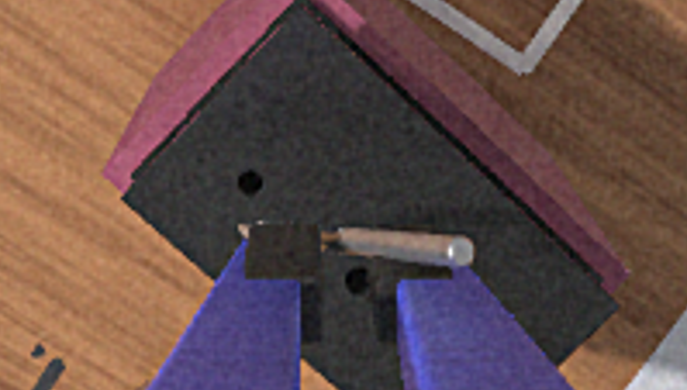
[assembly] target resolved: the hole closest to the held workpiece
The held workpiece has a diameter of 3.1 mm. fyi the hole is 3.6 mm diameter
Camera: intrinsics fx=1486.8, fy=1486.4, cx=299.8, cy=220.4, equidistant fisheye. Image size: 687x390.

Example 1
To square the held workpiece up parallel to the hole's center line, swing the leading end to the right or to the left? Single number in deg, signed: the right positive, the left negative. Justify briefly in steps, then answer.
Leading end at (249, 230)
50 mm back along its center line: (447, 250)
If it were straight, that would be at (230, 373)
The difference has a component of 217.4 px to the right
At about 10.12 px/mm, that's 217.4 / 10.12 = 21.5 mm
Its back end leans asin(21.5 / 50) = 25° that way, so its leading end points to the left
Answer: 25
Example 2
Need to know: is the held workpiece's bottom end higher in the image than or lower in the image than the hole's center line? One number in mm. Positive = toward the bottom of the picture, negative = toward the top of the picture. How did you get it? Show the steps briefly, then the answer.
Leading end at (249, 230), hole at (250, 183)
Gap along the axis ≈ 23.0 mm
Pushed straight in, it lands at (254, 185)
Its miss has a component of 1.7 px toward the bottom of the picture
Scale that way ≈ 6.67 px/mm
Offset = 1.7 / 6.67 = 0.3 mm
Answer: 0.3
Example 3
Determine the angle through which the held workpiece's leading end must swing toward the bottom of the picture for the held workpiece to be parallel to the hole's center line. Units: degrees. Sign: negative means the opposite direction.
-12
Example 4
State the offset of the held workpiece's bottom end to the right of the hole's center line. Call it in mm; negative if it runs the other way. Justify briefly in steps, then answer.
Leading end at (249, 230), hole at (250, 183)
Gap along the axis ≈ 23.0 mm
Pushed straight in, it lands at (254, 185)
Its miss has a component of 4.1 px to the right
Scale that way ≈ 6.89 px/mm
Offset = 4.1 / 6.89 = 0.6 mm
Answer: 0.6
